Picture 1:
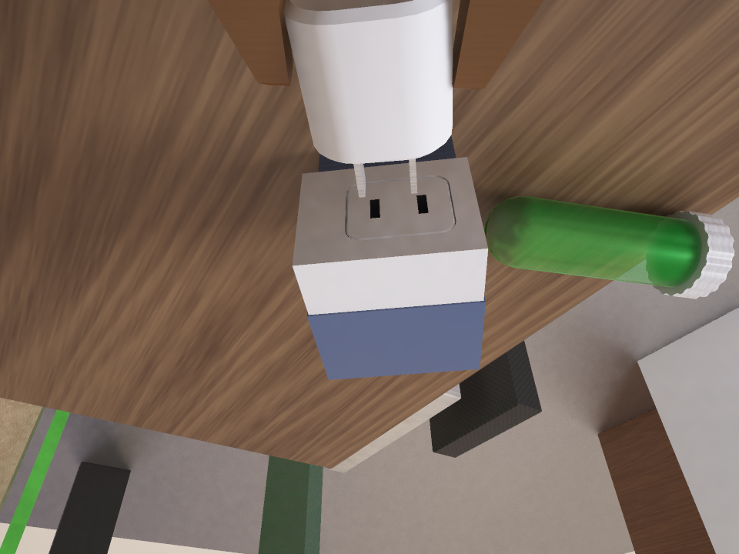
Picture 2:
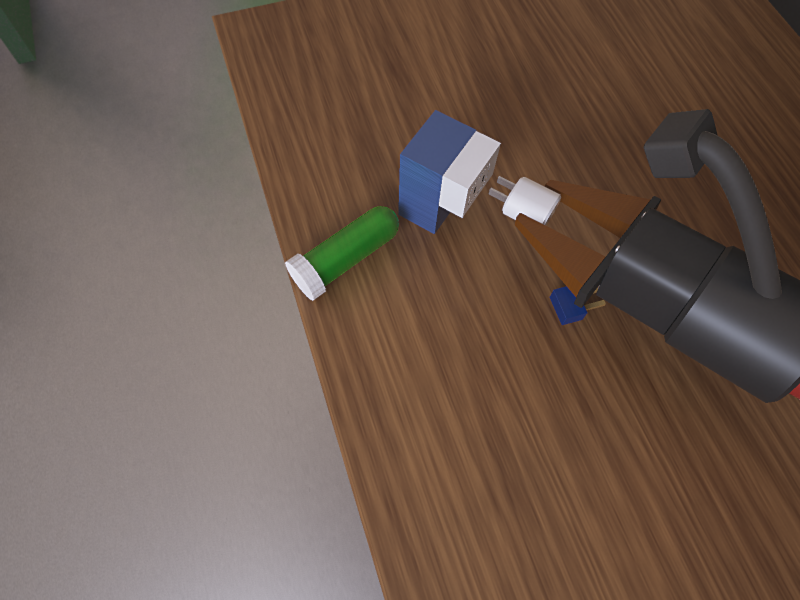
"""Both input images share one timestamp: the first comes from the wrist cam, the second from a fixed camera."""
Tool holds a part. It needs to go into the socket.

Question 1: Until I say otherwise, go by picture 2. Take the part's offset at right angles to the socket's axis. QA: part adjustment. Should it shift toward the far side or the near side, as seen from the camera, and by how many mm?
Far side, 2 mm
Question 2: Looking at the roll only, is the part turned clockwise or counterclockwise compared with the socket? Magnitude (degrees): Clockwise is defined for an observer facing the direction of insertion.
2° clockwise
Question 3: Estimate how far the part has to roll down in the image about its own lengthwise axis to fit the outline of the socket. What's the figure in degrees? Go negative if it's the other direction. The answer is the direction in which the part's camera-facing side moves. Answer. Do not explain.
2
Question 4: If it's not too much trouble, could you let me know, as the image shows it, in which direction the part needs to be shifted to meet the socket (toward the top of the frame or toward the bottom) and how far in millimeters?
Toward the bottom of the frame, 4 mm
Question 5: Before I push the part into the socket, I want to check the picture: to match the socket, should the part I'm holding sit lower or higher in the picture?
lower
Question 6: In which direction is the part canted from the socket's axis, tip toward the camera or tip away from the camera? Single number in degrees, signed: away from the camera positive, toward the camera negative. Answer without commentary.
0
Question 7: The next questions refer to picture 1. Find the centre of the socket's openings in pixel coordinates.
(398, 206)
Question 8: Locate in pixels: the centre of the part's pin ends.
(388, 188)
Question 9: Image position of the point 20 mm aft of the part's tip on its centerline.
(380, 116)
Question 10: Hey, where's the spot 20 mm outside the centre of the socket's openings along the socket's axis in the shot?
(392, 143)
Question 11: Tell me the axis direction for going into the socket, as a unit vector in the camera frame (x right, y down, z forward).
[0.11, 0.65, 0.75]
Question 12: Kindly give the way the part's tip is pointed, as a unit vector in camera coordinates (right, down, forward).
[0.11, 0.65, 0.75]
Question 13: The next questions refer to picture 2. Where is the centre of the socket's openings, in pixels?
(479, 184)
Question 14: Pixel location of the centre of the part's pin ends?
(493, 184)
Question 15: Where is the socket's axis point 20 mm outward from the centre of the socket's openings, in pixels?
(502, 196)
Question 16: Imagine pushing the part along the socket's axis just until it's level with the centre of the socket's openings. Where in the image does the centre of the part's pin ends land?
(481, 178)
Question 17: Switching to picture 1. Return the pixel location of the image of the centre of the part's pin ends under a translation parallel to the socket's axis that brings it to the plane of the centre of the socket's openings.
(391, 218)
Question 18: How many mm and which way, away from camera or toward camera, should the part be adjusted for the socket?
5 mm away from the camera.
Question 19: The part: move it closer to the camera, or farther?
Farther
